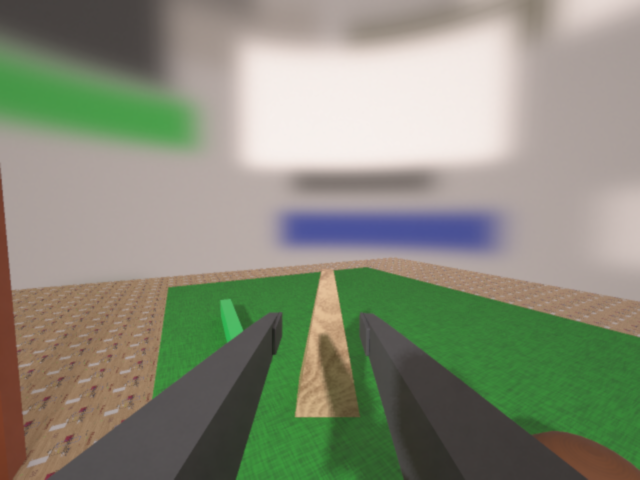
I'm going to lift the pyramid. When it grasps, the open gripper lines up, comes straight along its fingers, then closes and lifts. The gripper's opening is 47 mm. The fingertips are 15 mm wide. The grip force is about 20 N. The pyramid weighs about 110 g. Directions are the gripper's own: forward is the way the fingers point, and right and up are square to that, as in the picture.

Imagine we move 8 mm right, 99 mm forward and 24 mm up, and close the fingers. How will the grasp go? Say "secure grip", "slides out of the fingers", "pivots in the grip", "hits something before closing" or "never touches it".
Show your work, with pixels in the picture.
Open fingertips: [305, 259] and [353, 259]
Their height above the table: 142 mm
Way in: clear.
Between the pads: nothing. They close 3 mm to the side of it.
Answer: never touches it
